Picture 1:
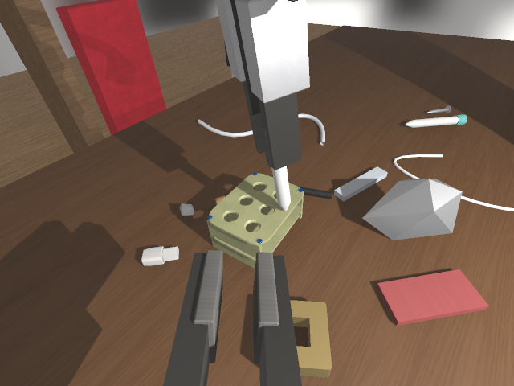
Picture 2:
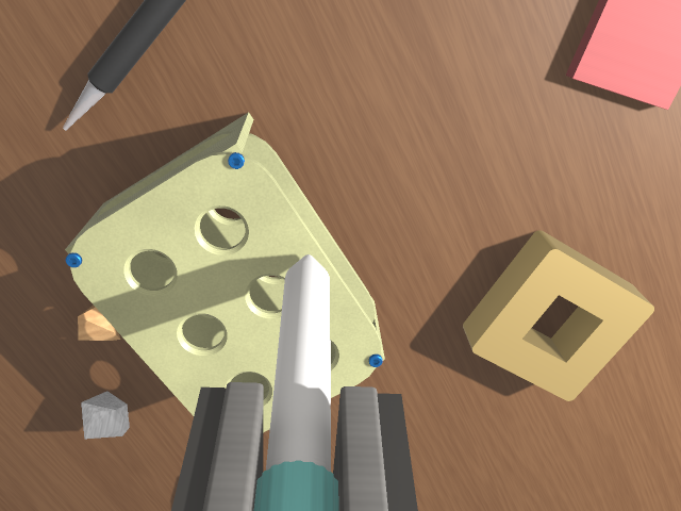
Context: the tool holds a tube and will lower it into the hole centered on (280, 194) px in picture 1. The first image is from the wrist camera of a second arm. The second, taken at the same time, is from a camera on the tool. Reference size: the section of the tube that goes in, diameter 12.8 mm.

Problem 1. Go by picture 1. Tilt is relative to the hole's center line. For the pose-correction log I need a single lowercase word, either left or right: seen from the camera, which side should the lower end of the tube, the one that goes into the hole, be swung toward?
left

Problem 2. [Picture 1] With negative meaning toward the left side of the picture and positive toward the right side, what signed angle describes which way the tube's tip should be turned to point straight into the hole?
-6°

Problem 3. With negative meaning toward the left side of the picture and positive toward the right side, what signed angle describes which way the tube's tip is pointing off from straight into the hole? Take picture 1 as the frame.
+6°

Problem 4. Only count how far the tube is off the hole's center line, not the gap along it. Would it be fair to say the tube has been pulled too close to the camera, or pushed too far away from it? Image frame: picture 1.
pulled

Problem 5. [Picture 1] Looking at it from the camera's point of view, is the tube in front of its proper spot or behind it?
front

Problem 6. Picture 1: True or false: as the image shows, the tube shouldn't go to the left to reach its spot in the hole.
False

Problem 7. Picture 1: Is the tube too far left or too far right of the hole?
right

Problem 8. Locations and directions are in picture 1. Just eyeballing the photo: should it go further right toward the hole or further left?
It should go further left.

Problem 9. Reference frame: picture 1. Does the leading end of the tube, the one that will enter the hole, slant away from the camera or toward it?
away
